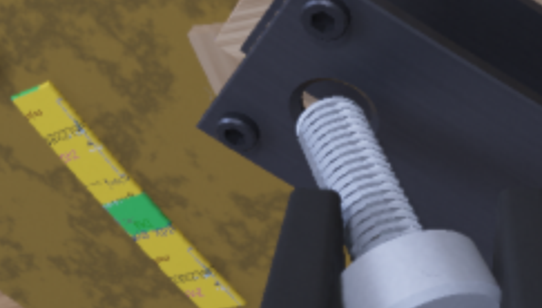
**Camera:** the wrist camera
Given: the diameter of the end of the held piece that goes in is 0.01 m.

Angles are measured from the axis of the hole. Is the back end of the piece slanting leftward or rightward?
It slants rightward.
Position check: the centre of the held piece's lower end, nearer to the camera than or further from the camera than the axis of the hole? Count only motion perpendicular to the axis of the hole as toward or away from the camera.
Nearer
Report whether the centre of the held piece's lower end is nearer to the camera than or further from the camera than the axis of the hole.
Nearer
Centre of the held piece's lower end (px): [328, 121]
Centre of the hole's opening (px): [333, 114]
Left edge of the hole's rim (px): [299, 100]
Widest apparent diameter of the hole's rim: 74 px
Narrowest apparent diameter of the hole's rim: 52 px
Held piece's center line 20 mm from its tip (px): [376, 223]
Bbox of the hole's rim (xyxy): [298, 85, 369, 141]
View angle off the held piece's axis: 46.3 degrees
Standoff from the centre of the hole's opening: 4.2 mm
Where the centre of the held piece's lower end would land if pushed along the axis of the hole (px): [336, 103]
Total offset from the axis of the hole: 2.3 mm
